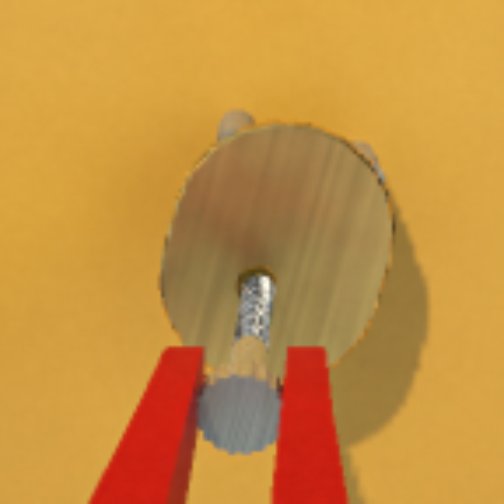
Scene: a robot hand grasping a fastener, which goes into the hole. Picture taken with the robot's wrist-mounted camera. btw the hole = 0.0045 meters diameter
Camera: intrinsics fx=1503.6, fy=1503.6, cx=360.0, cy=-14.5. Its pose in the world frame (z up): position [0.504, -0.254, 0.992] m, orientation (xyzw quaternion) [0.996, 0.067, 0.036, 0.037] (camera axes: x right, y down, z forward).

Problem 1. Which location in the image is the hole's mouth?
(257, 285)
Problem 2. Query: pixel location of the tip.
(258, 289)
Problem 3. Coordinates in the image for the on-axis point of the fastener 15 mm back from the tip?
(249, 349)
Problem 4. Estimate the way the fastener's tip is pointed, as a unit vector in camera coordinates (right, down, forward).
[0.00, -0.26, 0.96]
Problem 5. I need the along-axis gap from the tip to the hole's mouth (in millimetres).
3
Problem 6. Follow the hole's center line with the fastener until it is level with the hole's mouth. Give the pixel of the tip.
(258, 282)
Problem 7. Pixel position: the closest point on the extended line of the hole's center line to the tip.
(257, 293)
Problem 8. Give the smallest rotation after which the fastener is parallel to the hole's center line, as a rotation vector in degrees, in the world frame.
[-11, 2, 0]
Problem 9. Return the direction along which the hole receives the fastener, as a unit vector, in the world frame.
[0.00, 0.00, -1.00]
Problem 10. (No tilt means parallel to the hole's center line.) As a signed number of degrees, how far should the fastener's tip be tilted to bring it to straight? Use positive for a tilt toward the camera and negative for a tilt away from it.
-11°
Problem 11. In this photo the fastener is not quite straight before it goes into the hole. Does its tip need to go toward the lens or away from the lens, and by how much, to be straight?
Away from the lens, 11°
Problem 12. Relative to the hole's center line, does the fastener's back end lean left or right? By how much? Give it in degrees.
4 deg left
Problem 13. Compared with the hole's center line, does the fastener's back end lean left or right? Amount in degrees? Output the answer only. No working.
4 deg left
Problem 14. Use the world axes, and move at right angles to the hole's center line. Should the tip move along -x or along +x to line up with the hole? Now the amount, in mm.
0 mm
